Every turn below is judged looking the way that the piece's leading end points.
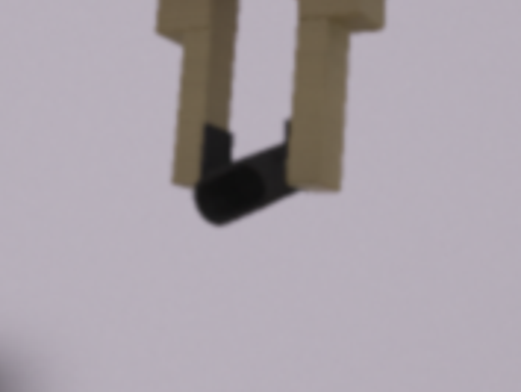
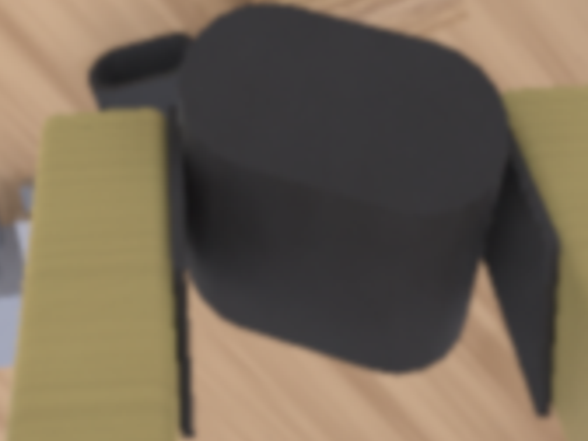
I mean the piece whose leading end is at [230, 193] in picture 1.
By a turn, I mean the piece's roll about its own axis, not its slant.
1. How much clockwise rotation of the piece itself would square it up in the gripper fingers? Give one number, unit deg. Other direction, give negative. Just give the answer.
-21
